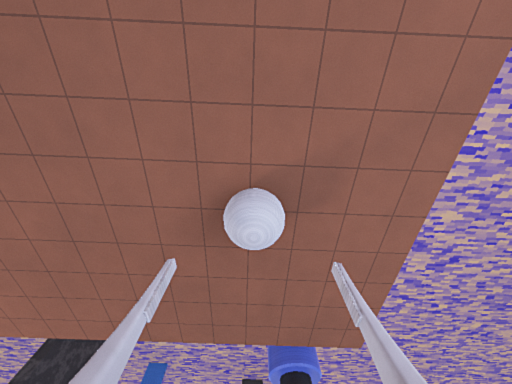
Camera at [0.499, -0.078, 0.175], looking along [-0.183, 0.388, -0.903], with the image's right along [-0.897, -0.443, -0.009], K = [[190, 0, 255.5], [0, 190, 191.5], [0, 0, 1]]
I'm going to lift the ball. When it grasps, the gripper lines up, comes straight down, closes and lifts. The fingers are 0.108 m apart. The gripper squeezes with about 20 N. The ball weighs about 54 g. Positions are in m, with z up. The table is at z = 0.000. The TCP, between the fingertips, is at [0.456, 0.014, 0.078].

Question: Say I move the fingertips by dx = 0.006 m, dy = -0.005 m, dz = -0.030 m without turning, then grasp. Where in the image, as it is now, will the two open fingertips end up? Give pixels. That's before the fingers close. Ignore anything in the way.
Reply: [184, 228] and [317, 231]

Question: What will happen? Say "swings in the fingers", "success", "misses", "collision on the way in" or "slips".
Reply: slips
